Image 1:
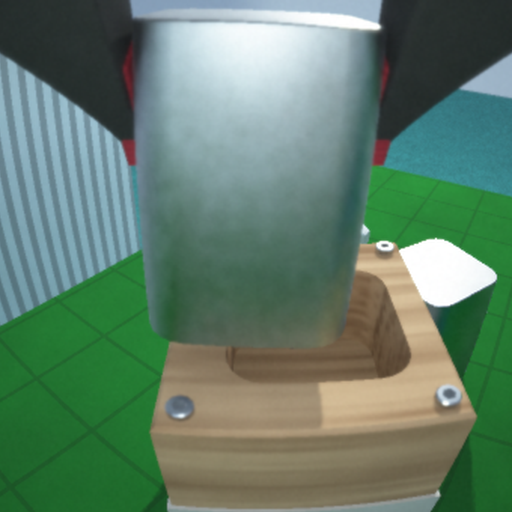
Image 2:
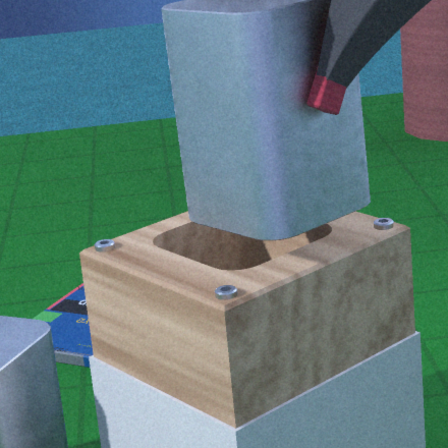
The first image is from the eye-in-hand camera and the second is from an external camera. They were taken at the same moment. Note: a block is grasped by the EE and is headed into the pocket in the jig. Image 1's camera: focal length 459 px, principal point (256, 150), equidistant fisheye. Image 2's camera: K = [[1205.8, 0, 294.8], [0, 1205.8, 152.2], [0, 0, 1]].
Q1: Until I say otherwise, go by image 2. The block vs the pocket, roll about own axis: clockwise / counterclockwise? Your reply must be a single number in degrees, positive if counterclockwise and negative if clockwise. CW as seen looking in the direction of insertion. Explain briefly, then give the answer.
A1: Across its bottom, its midline runs from (224, 231) to (330, 189)
Matched to the pocket, that would run from (224, 231) to (330, 189)
So it's rolled about 0°
Final answer: 0
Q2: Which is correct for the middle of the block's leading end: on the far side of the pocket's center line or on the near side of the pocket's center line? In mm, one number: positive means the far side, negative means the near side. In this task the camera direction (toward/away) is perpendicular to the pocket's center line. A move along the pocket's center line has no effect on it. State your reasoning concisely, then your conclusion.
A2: Image 2: bottom at (279, 209), pocket at (242, 234)
Image 1: bottom at (248, 287), pocket at (314, 319)
Let g be the gap along the axis, d the offset away from image 2's camera, and s the offset to the right in image 2
s ≈ 11.5 mm
In image 2 it looks 6.0 mm out along the axis: 0.93 g + 0.36 d - 0.01 s = 6.0
In image 1 it looks -16.2 mm across the axis (right is positive): 0.86 d - 0.52 s = -16.2
Solving: g = 11.2 mm, d = -11.9 mm
Final answer: -11.9
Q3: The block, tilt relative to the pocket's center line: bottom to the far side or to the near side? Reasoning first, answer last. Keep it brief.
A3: Bottom at (279, 209)
50 mm back along its center line: (260, 36)
If it were straight, that would be at (265, 37)
The difference has a component of 1.2 px to the far side
At about 0.75 px/mm, that's 1.2 / 0.75 = 1.6 mm
Its upper end leans asin(1.6 / 50) = 2° that way, so its bottom points to the near side
Final answer: near side
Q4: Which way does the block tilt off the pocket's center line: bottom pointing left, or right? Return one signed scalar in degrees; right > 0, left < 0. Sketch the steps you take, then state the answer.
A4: Bottom at (279, 209)
50 mm back along its center line: (260, 36)
If it were straight, that would be at (265, 37)
The difference has a component of 5.0 px left
At about 3.67 px/mm, that's 5.0 / 3.67 = 1.4 mm
Its upper end leans asin(1.4 / 50) = 2° that way, so its bottom points right
Final answer: 2
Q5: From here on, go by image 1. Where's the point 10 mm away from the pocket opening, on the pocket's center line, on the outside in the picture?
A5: (317, 287)
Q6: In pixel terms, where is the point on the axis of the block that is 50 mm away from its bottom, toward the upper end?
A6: (257, 71)
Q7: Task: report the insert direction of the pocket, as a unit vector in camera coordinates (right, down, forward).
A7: [0.00, 0.94, 0.34]
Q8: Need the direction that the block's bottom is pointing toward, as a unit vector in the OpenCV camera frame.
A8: [-0.04, 0.94, 0.34]
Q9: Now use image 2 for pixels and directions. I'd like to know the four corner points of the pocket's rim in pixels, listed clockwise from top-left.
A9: (140, 240), (248, 200), (344, 228), (234, 275)
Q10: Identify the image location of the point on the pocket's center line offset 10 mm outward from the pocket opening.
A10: (239, 203)
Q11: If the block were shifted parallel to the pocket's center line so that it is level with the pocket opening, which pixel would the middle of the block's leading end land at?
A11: (282, 246)
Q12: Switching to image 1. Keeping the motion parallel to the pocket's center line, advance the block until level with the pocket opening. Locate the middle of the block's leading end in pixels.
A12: (248, 322)
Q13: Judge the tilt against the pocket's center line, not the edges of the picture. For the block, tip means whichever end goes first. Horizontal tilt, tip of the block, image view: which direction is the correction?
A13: Right
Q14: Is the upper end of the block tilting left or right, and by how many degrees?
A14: Right, 2 degrees
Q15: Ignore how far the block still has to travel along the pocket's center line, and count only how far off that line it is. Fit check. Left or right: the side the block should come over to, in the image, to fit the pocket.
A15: Right
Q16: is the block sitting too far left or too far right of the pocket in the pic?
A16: too far left
